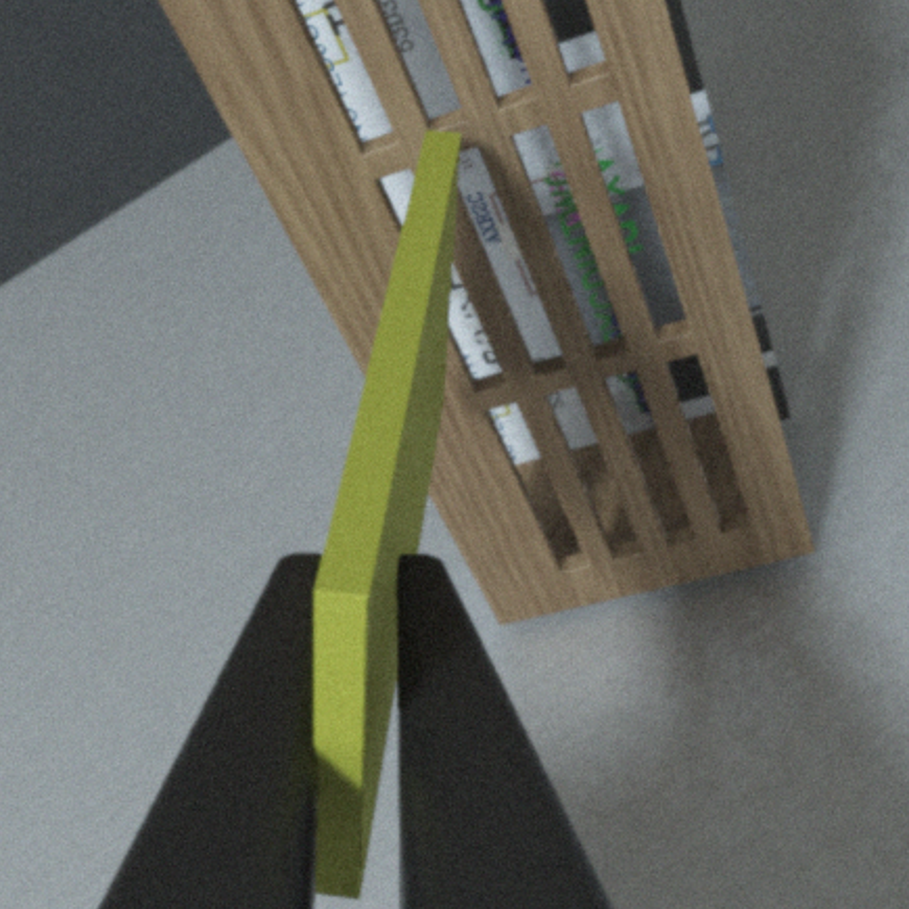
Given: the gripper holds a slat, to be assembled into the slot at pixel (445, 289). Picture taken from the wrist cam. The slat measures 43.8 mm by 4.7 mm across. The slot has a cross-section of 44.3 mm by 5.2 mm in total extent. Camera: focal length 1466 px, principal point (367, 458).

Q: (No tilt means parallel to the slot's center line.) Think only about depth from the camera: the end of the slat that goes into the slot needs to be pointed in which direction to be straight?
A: Toward the camera
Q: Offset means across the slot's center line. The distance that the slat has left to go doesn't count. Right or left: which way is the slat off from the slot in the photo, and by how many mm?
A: Left, 1.3 mm
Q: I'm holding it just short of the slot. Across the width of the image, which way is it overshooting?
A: To the left.
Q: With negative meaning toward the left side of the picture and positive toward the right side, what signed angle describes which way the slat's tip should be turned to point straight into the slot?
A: -7°
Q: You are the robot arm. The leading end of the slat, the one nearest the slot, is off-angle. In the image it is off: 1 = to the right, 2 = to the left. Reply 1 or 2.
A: 1
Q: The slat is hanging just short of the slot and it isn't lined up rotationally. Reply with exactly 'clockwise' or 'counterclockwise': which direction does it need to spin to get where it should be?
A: counterclockwise
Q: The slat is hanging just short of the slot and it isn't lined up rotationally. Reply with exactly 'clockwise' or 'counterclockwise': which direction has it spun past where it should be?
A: clockwise
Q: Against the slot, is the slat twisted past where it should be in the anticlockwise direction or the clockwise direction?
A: clockwise
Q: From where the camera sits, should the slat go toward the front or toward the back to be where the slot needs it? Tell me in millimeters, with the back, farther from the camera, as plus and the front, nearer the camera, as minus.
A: +9.6 mm
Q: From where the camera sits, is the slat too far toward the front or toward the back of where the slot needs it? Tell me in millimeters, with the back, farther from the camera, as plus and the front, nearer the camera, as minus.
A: -9.6 mm
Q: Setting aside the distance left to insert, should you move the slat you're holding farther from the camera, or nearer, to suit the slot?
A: Farther
